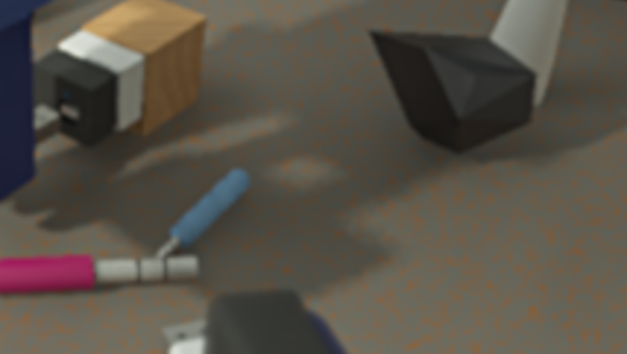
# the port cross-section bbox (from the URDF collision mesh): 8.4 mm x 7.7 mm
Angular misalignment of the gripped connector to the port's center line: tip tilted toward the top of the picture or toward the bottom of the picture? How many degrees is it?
Can't tell exactly from this view: somewhere between 17 degrees up and 18 degrees down. I'd look again from closer, or from another side.
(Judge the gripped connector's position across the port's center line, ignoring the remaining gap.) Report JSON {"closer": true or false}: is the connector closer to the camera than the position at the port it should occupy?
{"closer": true}
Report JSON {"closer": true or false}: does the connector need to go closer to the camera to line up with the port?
{"closer": false}
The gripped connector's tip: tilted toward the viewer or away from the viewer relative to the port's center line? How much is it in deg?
Can't tell exactly from this view: somewhere between 12 degrees toward and 23 degrees away. I'd look again from closer, or from another side.
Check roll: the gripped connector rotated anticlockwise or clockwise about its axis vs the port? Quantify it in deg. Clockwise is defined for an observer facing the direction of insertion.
Can't tell exactly from this view: probably between 24 degrees clockwise and 18 degrees anticlockwise. I'd look again from closer, or from another side.
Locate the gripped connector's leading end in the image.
(51,119)
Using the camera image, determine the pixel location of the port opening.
(67,113)
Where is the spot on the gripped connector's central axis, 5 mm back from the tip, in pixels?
(39,126)
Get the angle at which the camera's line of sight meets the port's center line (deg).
50 degrees
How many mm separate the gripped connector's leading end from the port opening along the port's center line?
10.2 mm
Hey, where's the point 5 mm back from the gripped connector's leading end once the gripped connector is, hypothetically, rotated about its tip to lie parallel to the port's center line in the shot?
(40,126)
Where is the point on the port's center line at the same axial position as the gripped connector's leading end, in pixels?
(46,127)
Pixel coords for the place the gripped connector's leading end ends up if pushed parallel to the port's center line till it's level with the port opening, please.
(73,106)
